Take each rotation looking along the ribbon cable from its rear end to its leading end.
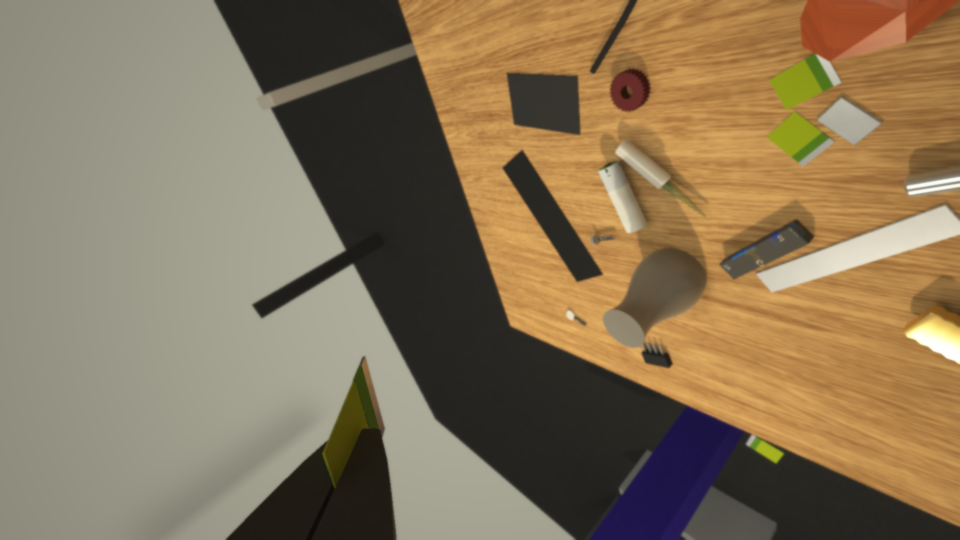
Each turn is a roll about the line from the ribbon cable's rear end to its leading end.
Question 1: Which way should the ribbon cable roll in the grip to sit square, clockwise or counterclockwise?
clockwise
